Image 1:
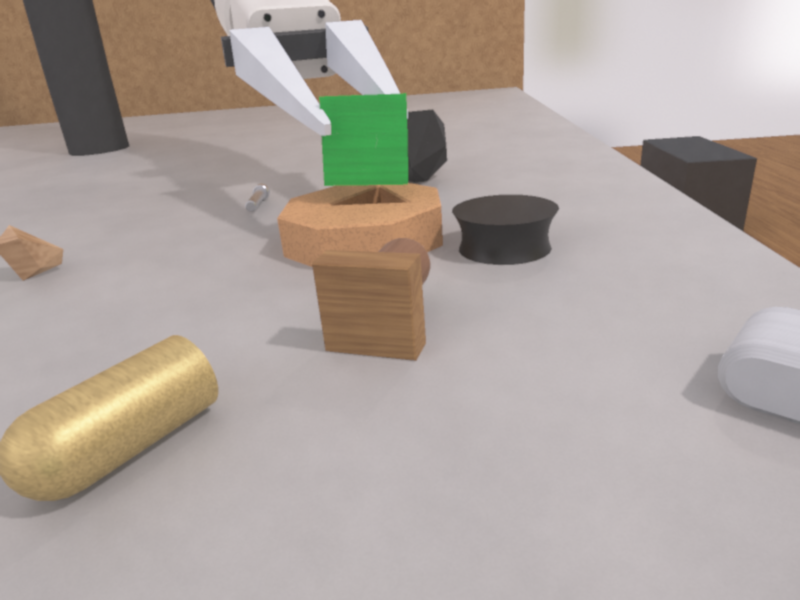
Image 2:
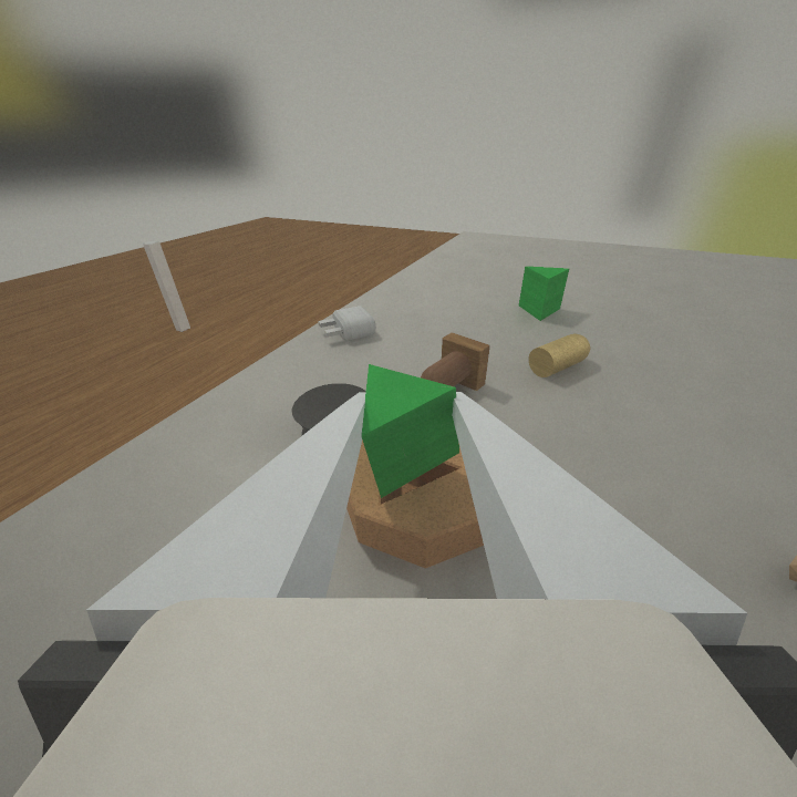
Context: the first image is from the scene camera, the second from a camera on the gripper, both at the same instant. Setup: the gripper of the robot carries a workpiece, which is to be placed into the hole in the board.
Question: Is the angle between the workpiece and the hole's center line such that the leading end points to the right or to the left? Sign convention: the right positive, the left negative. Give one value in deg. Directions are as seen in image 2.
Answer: 6.8

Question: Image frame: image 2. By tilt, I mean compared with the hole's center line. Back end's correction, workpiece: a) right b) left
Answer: a

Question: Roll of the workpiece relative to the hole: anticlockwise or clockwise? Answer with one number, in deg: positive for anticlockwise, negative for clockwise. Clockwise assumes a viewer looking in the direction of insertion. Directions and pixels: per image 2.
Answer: 0.0

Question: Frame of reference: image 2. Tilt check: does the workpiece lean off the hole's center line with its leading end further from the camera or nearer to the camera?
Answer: further

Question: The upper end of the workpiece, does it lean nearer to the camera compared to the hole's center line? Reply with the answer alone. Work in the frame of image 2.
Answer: yes

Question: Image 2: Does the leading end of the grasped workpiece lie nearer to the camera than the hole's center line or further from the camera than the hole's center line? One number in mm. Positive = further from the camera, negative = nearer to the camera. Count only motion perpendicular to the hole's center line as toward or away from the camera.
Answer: 0.0
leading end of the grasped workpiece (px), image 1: (370, 183)
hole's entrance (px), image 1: (371, 196)
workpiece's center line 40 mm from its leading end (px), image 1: (367, 101)
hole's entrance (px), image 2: (408, 467)
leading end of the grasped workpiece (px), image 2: (408, 457)
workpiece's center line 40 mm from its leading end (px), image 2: (395, 396)
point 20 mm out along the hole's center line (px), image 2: (408, 436)
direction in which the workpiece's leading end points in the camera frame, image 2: [0.14, 0.72, 0.68]
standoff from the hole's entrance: 6.9 mm
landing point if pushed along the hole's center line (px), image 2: (408, 467)
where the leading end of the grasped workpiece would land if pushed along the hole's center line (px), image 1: (371, 197)

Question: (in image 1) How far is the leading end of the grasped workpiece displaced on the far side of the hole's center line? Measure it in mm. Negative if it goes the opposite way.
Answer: 0.0

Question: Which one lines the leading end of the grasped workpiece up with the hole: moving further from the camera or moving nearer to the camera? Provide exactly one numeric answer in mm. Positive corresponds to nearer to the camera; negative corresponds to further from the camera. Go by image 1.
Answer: 0.0

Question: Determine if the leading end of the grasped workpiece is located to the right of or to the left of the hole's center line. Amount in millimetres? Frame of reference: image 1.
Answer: right, 0.1 mm
